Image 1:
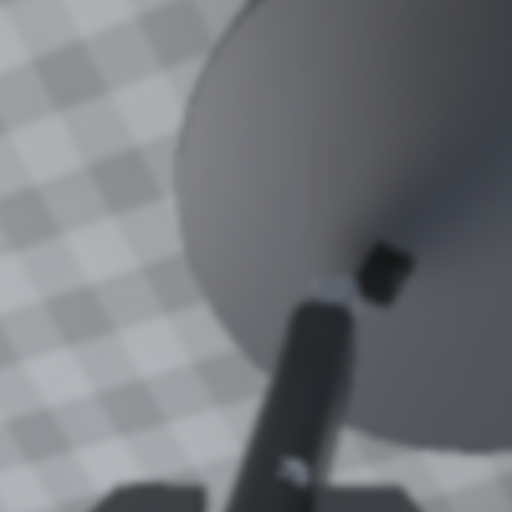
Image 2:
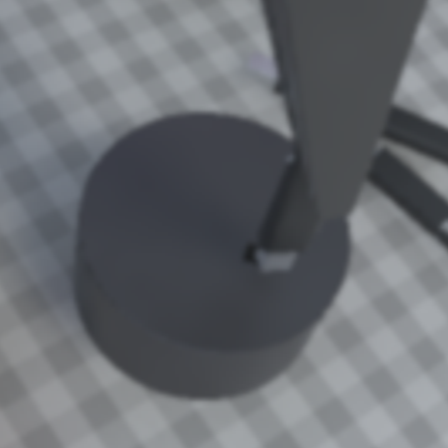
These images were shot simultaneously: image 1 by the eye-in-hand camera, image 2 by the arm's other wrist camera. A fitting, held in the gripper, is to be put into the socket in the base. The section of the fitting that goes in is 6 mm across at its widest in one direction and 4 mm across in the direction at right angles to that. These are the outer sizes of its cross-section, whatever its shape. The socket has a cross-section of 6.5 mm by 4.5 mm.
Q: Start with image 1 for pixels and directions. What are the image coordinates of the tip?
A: [335, 303]
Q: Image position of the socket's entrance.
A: [382, 275]
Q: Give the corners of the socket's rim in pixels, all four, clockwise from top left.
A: [376, 239], [417, 258], [388, 310], [347, 290]
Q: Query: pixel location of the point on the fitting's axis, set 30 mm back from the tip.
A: [282, 485]
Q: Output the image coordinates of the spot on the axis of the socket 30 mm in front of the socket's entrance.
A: [341, 446]
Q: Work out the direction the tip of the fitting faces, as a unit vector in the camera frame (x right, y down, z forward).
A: [0.15, -0.23, 0.96]
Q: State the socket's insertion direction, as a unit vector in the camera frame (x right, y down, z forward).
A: [0.15, -0.23, 0.96]
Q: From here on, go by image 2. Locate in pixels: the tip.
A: [273, 261]
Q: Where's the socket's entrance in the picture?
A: [260, 255]
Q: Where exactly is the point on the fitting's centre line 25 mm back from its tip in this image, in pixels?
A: [304, 194]
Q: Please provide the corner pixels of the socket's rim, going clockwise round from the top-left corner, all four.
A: [248, 241], [278, 251], [273, 270], [242, 260]
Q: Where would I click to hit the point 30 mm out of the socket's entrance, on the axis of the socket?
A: [296, 175]
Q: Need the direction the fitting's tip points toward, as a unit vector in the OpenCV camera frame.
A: [-0.26, 0.45, 0.85]
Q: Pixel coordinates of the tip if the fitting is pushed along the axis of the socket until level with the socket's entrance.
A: [268, 272]
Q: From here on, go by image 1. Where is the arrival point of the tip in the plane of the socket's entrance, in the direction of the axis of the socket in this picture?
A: [342, 279]
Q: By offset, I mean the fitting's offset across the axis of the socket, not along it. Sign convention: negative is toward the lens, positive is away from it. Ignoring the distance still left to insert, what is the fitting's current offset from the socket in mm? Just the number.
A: 1.5
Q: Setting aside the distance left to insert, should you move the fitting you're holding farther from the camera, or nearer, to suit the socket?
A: Nearer
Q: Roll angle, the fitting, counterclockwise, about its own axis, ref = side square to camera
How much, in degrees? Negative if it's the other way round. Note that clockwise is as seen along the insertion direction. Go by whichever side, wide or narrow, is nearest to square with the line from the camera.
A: +13.1
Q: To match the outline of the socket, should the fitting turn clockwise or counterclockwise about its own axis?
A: Clockwise
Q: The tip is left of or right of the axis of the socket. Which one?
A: Left
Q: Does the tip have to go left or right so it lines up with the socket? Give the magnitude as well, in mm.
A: Right, 3.6 mm
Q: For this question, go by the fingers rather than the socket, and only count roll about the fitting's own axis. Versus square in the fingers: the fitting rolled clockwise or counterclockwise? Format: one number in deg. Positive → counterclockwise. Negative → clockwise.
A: -0.3
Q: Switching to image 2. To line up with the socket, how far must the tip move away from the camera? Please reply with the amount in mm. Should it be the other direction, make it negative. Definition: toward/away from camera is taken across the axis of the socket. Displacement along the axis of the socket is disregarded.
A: +2.9
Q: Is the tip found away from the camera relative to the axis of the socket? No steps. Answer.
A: No
